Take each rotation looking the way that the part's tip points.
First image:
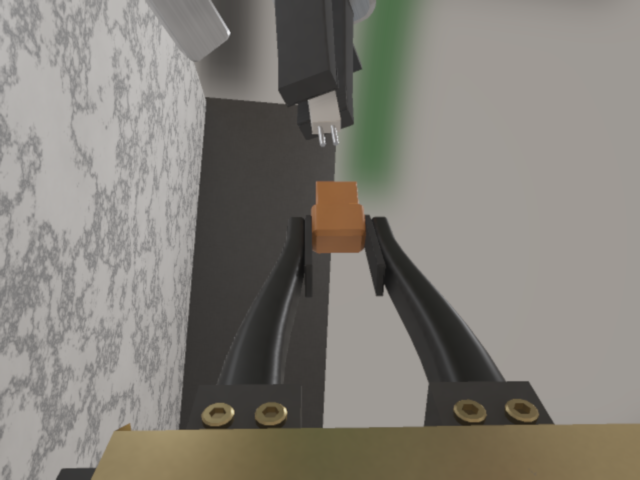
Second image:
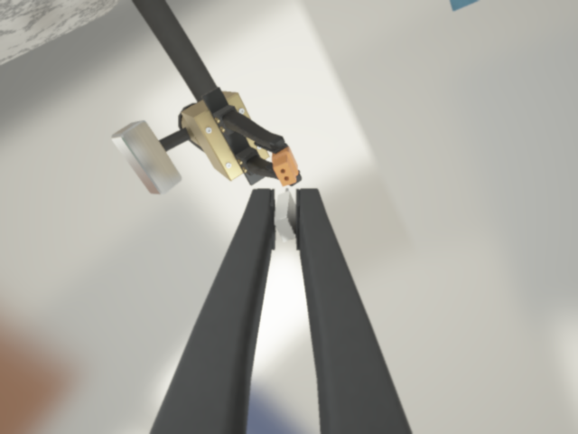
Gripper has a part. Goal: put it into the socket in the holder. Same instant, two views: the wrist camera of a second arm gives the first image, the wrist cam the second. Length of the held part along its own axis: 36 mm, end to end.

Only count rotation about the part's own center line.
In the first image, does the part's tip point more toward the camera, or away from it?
Toward
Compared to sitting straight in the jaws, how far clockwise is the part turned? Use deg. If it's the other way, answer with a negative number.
-21
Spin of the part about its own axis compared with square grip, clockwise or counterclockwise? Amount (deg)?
21° counterclockwise
